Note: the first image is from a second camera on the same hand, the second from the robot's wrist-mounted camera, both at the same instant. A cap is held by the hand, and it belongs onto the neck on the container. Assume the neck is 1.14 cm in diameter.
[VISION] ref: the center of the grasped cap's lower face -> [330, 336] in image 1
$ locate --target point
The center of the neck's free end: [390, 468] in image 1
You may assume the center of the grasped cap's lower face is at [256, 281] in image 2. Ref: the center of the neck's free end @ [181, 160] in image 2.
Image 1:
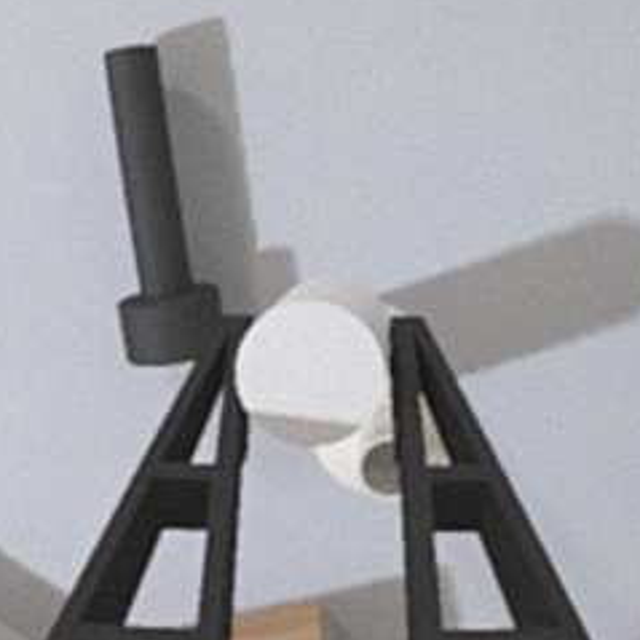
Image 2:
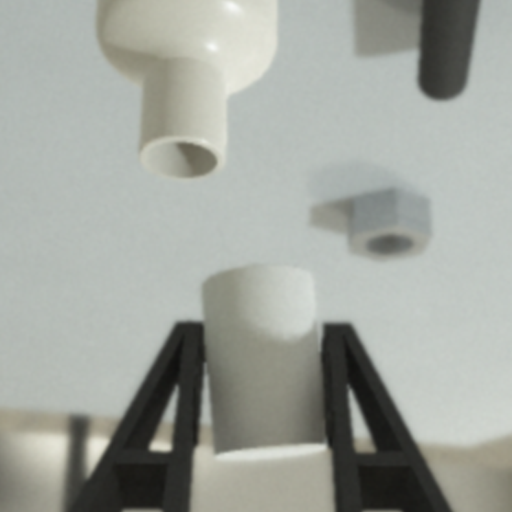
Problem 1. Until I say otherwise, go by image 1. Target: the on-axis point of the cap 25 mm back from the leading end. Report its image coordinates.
[311, 372]
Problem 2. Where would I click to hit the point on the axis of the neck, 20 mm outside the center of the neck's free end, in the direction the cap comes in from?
[399, 520]
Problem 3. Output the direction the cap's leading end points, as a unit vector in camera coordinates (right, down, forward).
[0.09, -0.18, 0.98]
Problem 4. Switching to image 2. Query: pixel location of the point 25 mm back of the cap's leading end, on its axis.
[271, 442]
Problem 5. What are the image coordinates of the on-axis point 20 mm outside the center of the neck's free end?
[175, 304]
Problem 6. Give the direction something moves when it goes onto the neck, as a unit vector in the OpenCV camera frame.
[0.01, -0.96, 0.29]
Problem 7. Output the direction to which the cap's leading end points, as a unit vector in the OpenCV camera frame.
[-0.09, -0.97, 0.23]
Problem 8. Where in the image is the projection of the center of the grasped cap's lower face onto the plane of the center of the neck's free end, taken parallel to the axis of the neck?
[256, 235]
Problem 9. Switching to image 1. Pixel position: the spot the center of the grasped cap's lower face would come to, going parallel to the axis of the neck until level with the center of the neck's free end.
[330, 324]
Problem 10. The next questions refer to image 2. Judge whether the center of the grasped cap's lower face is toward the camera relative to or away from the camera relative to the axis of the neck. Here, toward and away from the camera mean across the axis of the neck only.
away
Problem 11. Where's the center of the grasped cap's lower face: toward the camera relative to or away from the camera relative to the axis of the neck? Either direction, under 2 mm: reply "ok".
away
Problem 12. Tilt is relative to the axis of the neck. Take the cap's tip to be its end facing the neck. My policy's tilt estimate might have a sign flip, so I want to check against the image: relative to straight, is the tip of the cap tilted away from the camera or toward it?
The tip is tilted toward the camera.
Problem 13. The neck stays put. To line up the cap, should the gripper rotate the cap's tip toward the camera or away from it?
Rotate the tip 3.3° away from the camera.
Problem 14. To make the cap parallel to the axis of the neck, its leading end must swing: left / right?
right
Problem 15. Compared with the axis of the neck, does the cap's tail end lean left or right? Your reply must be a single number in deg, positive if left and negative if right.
-5.8
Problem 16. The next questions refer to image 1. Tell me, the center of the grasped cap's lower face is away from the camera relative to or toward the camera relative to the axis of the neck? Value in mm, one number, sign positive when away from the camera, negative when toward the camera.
-24.2
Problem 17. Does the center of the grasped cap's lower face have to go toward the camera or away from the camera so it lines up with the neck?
away
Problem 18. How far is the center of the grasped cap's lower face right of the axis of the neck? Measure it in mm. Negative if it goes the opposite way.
-6.4
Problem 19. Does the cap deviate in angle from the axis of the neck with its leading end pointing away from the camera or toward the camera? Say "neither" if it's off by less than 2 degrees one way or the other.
away
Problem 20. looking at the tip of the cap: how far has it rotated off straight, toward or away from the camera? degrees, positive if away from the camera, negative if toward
+4.4°
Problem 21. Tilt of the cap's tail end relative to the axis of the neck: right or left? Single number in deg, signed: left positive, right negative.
5.0
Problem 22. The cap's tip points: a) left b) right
b
